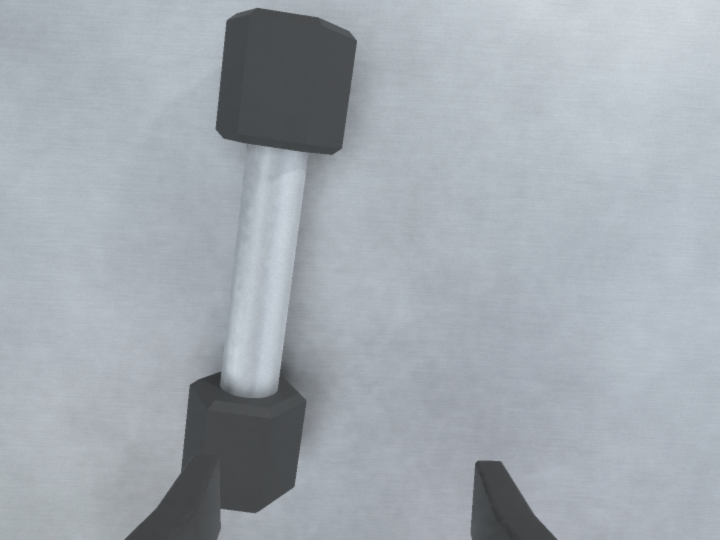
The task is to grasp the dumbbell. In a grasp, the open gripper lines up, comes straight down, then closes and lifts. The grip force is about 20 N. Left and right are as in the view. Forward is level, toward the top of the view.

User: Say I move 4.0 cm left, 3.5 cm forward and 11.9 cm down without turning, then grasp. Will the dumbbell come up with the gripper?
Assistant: Yes
